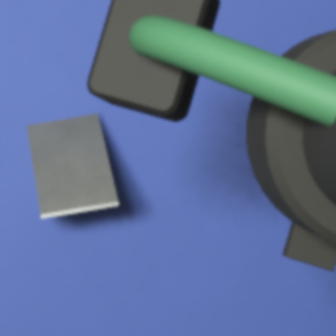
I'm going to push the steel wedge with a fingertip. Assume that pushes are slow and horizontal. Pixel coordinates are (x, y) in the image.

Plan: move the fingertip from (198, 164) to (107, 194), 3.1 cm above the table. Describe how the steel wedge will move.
It slides, and turns clockwise by about 15° (seen from above).
